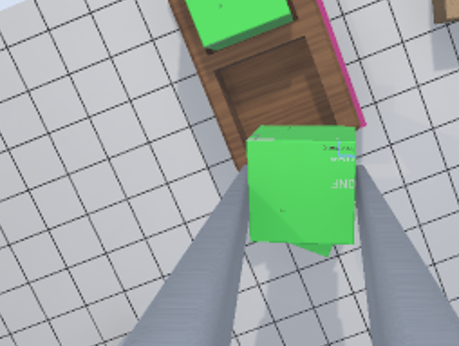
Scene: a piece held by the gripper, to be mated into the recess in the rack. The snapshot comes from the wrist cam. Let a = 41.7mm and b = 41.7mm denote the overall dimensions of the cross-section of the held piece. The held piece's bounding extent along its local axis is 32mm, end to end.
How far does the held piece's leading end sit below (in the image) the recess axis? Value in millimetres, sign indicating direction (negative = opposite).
31.2
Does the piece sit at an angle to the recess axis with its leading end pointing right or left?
right
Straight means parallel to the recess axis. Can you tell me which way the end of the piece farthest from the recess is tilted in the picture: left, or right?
Left
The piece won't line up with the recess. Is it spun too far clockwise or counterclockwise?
It's spun 21° too far clockwise.
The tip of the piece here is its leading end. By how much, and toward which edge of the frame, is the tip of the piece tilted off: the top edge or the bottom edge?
4° toward the top edge
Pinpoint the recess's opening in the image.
(276, 99)
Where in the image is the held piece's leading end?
(307, 171)
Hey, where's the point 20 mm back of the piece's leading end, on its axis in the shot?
(303, 184)
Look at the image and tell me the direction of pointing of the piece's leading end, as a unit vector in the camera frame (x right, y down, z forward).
[0.08, -0.23, 0.97]
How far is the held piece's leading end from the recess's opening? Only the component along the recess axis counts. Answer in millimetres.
Hard to tell when looking along the axis: probably 17 to 41 mm. A look from the side would settle it.
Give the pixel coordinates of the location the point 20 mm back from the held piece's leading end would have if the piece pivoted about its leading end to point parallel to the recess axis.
(307, 181)
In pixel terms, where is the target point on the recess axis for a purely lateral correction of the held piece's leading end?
(273, 101)
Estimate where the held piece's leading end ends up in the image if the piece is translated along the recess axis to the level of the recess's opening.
(308, 162)
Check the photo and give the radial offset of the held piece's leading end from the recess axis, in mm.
34.8
